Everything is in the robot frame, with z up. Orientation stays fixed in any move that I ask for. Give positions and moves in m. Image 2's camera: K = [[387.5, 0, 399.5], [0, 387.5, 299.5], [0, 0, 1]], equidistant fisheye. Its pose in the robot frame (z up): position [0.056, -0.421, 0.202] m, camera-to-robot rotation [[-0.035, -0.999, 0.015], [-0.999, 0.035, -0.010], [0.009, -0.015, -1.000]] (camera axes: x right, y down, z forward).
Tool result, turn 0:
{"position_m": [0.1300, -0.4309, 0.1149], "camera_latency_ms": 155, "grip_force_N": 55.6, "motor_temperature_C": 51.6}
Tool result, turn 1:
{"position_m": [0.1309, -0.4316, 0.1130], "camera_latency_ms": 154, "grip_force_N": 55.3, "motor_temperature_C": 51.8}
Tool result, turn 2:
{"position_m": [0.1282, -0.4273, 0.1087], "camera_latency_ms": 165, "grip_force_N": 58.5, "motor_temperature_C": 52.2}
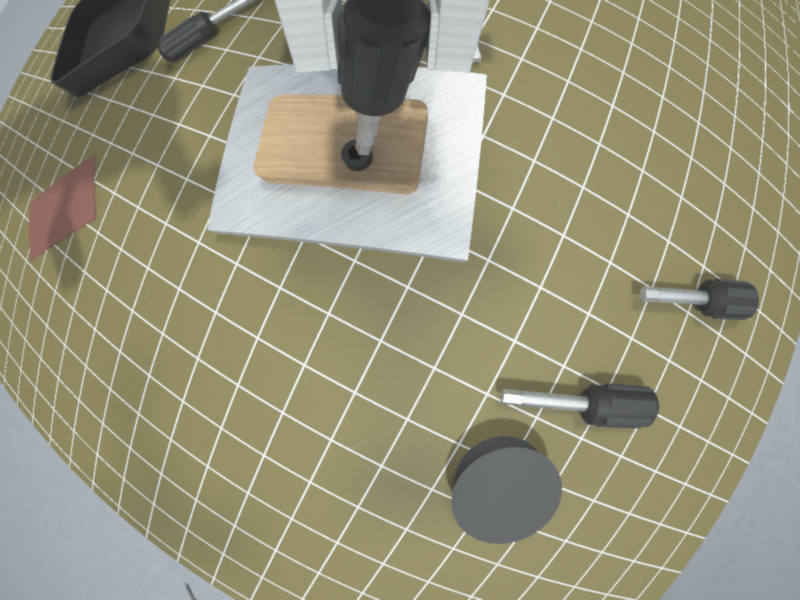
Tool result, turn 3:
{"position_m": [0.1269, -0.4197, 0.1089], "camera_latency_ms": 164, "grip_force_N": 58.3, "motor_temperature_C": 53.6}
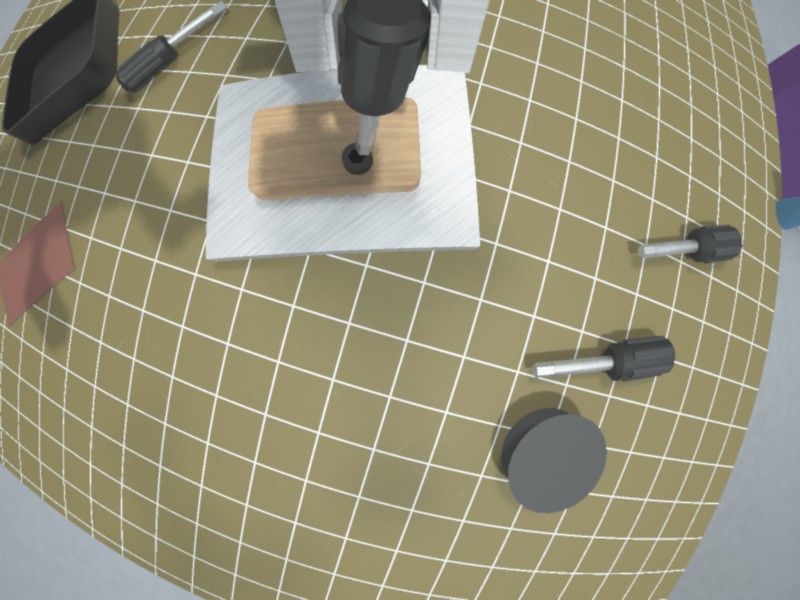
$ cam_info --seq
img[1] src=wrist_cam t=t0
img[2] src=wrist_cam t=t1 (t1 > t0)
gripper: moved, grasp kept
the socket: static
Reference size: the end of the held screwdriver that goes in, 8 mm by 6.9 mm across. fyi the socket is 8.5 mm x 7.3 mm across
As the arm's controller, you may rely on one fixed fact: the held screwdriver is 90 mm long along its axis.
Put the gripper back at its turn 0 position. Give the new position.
[0.1300, -0.4309, 0.1149]
